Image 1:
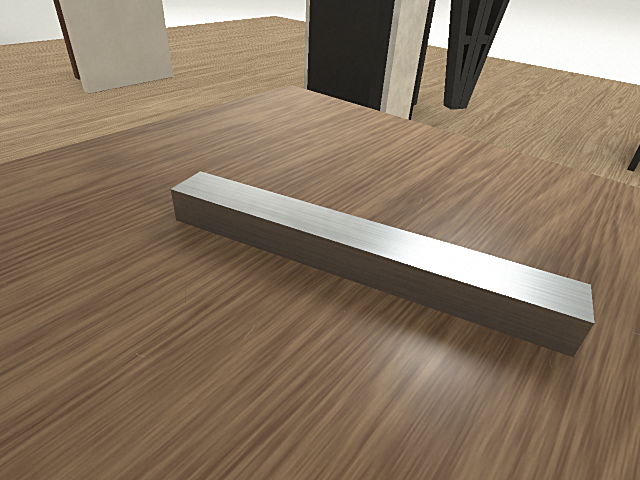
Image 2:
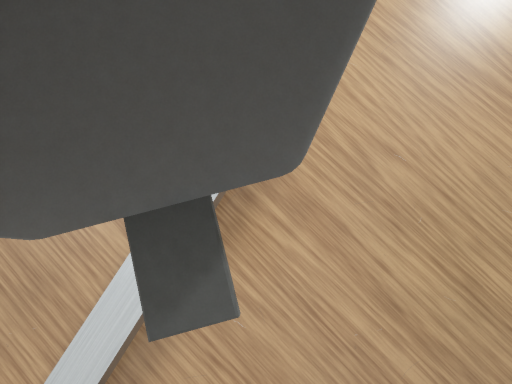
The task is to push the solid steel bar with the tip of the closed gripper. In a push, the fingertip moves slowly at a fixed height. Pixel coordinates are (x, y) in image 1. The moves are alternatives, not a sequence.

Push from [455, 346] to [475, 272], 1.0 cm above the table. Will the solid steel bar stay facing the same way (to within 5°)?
No

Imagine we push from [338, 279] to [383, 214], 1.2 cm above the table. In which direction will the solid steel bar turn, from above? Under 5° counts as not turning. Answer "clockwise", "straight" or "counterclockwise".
counterclockwise

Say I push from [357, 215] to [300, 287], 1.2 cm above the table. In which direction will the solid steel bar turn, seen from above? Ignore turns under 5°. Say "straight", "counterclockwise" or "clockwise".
counterclockwise

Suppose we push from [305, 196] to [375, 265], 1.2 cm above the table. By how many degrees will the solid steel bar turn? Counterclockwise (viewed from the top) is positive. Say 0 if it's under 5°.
0
